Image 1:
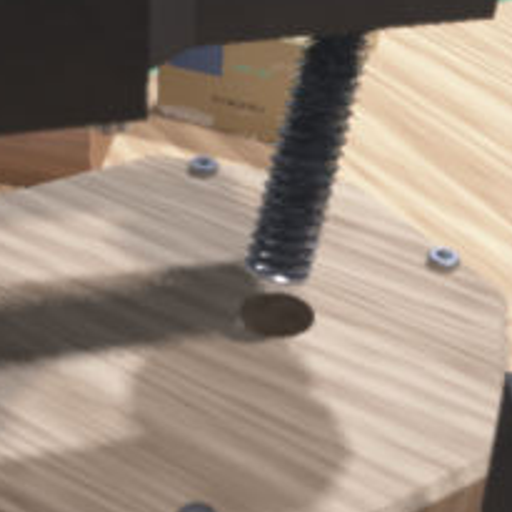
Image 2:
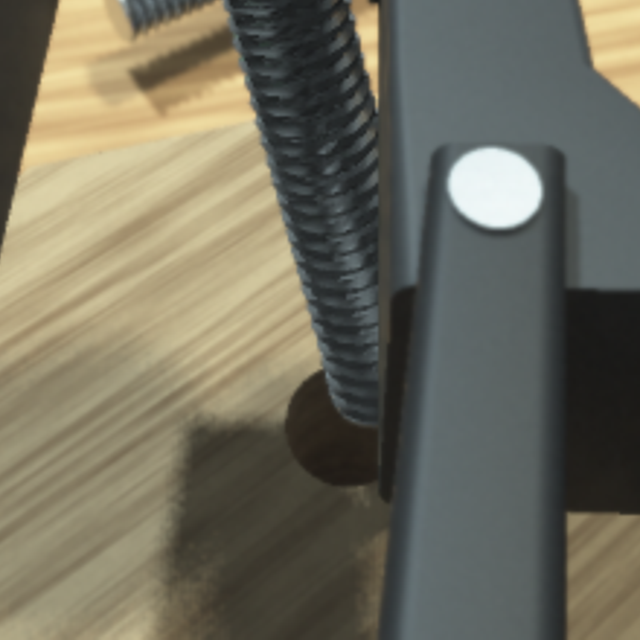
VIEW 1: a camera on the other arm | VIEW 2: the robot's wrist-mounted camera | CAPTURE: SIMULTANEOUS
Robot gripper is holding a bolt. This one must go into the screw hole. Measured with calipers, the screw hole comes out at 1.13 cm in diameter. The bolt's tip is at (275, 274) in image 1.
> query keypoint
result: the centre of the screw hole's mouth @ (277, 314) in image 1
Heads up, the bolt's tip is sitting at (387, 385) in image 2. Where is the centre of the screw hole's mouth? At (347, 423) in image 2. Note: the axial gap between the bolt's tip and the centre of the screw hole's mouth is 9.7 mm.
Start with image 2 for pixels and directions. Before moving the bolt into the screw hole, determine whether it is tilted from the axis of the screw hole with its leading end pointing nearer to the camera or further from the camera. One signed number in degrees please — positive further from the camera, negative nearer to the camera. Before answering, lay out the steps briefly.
Leading end at (387, 385)
30 mm back along its center line: (309, 85)
If it were straight, that would be at (401, 155)
The difference has a component of 81.6 px further from the camera
At about 10.55 px/mm, that's 81.6 / 10.55 = 7.7 mm
Its upper end leans asin(7.7 / 30) = 15° that way, so its leading end points nearer to the camera
Answer: -15

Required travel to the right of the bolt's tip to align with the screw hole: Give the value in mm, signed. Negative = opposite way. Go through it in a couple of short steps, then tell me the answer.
Leading end at (387, 385), screw hole at (347, 423)
Gap along the axis ≈ 9.7 mm
Pushed straight in, it lands at (383, 448)
Its miss has a component of 37.1 px to the right
Scale that way ≈ 11.2 px/mm
Offset = 37.1 / 11.2 = 3.3 mm
Answer: -3.3

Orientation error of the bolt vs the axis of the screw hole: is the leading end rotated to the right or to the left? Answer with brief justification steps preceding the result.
Leading end at (387, 385)
30 mm back along its center line: (309, 85)
If it were straight, that would be at (401, 155)
The difference has a component of 97.3 px to the left
At about 12.87 px/mm, that's 97.3 / 12.87 = 7.6 mm
Its upper end leans asin(7.6 / 30) = 15° that way, so its leading end points to the right
Answer: Right
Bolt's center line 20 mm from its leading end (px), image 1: (312, 134)
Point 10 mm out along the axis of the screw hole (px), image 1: (282, 258)
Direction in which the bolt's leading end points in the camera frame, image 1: [-0.24, 0.92, 0.30]
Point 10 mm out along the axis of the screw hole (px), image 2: (350, 358)
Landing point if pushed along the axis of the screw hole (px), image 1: (270, 329)

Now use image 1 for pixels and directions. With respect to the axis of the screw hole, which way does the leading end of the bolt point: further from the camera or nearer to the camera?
Nearer

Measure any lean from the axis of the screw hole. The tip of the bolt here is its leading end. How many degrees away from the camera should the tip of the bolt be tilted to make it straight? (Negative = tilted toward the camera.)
19°

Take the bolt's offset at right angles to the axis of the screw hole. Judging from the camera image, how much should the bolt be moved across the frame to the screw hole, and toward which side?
0.8 mm toward the right

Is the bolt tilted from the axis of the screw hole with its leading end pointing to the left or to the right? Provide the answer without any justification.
Left

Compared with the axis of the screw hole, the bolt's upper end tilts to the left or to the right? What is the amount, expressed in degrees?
9° right
